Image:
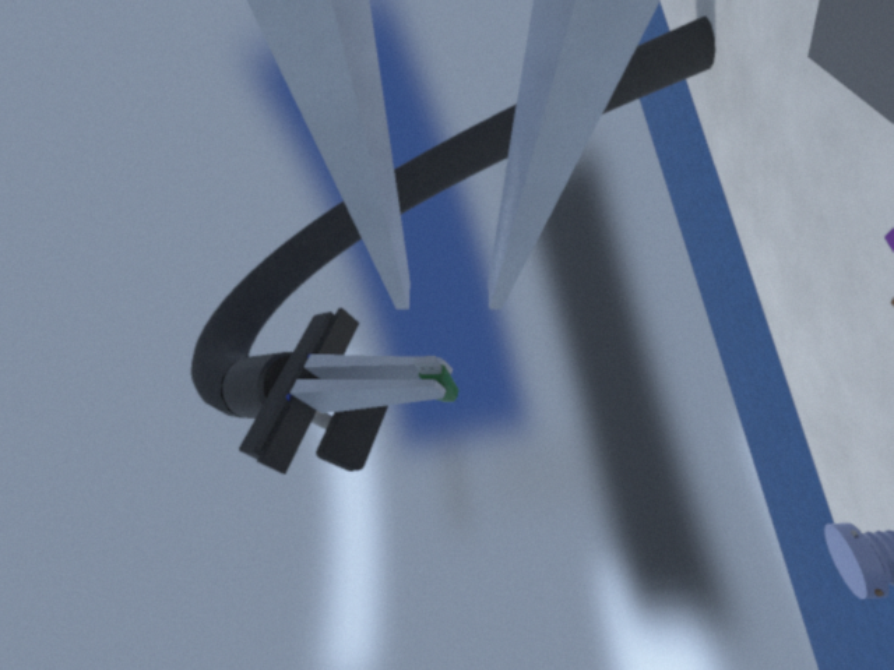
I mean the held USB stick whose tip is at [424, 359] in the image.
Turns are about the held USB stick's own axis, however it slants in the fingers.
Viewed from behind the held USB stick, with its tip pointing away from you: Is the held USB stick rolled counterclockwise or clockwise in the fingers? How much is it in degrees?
7 degrees clockwise
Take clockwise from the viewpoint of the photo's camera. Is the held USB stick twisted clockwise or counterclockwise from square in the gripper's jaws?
Counterclockwise
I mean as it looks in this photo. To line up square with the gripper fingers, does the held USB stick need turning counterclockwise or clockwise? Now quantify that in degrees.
7 degrees clockwise
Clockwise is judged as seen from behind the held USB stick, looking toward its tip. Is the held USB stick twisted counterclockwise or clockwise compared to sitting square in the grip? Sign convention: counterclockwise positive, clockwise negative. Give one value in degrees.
-7
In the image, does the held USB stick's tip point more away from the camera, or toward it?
Toward
